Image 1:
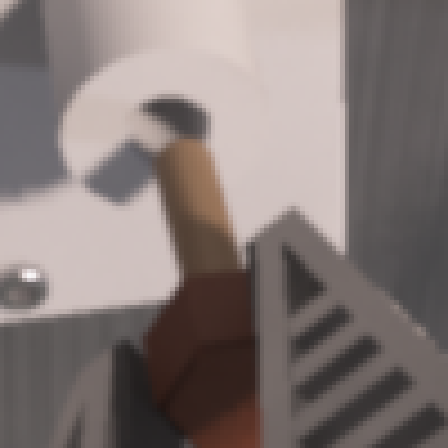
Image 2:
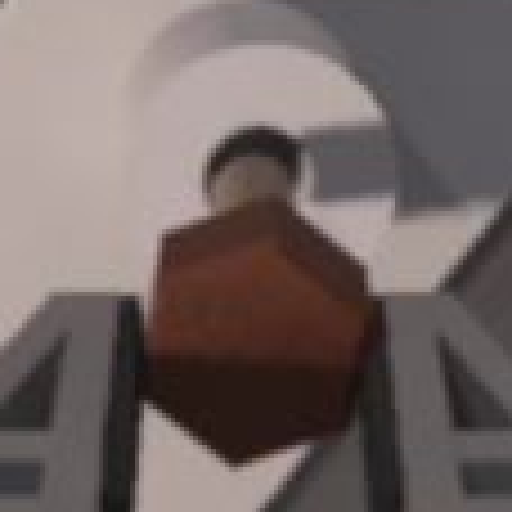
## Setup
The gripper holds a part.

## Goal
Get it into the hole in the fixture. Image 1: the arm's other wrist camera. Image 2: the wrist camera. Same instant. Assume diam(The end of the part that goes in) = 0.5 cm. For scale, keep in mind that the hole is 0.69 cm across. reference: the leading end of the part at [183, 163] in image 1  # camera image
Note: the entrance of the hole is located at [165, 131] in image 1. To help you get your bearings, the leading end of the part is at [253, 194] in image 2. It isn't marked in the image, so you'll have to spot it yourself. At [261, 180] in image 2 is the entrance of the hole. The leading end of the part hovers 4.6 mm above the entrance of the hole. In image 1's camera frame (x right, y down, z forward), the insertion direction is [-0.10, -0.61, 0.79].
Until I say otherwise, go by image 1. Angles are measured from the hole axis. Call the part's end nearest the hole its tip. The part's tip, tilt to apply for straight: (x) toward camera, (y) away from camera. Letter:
x

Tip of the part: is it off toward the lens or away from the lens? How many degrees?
Away from the lens, 4°

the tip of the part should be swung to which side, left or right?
right

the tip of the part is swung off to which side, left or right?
left
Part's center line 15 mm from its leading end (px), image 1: [214, 281]
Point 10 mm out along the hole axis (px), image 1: [181, 212]
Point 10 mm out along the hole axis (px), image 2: [274, 220]
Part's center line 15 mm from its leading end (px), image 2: [253, 272]
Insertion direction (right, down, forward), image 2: [-0.07, -0.32, 0.94]
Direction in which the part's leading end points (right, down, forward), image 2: [0.00, -0.36, 0.93]
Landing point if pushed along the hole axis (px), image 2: [248, 177]
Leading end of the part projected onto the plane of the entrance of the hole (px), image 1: [175, 127]

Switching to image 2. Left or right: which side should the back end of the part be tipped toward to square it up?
Right

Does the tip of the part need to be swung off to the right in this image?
No.

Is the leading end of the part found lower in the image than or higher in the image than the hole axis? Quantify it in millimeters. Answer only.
0.3 mm higher
